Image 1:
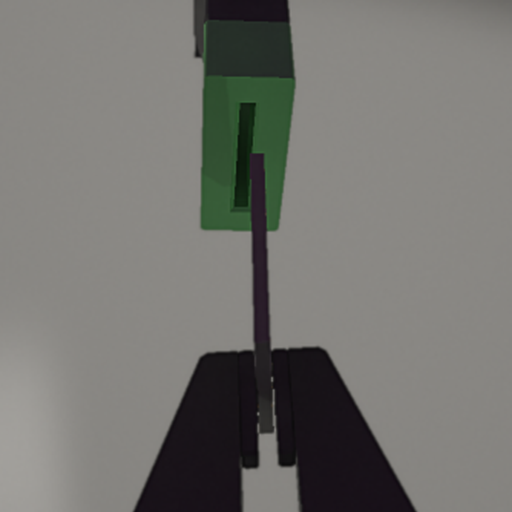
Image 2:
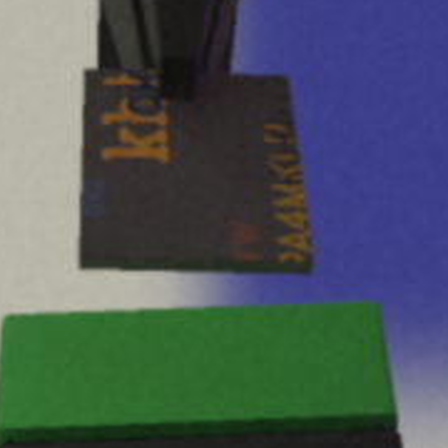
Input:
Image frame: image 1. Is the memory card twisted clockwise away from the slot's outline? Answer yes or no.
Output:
No

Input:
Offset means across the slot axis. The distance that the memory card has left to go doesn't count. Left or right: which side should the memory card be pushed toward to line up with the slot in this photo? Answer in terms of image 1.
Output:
left

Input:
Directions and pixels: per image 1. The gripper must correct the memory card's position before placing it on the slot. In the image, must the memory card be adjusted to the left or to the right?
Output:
To the left
